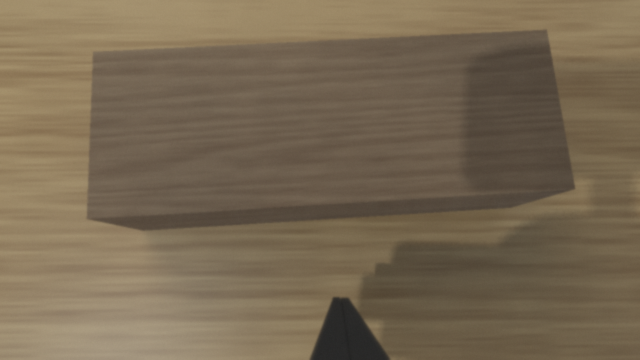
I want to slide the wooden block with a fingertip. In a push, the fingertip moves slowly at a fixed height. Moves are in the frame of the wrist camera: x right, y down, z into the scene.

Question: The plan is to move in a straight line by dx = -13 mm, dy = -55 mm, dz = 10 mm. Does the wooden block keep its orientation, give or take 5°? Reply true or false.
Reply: false
